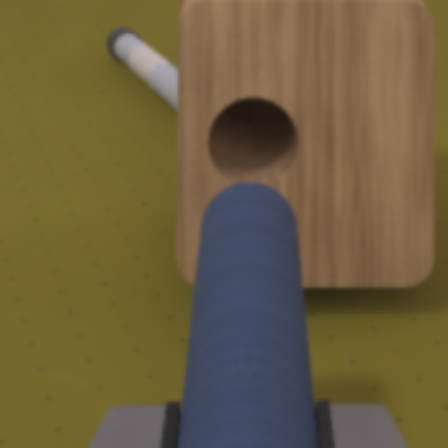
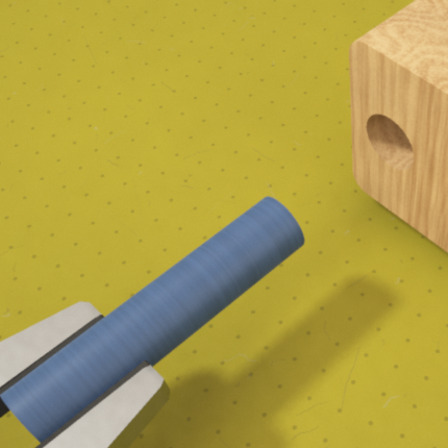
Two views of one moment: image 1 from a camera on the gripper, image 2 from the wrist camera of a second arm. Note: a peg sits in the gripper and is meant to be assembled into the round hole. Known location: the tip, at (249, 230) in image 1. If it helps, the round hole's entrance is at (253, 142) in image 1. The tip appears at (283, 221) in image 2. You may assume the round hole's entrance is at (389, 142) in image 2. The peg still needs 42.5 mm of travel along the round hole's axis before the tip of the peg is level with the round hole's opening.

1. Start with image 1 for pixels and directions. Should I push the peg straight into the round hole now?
Yes. It's lined up and straight, so slide it straight in.
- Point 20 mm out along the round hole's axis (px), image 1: (253, 179)
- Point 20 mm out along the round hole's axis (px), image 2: (342, 179)
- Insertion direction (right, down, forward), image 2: [0.69, -0.61, 0.39]
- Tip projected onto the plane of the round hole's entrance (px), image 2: (387, 141)
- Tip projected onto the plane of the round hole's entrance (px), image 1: (249, 141)
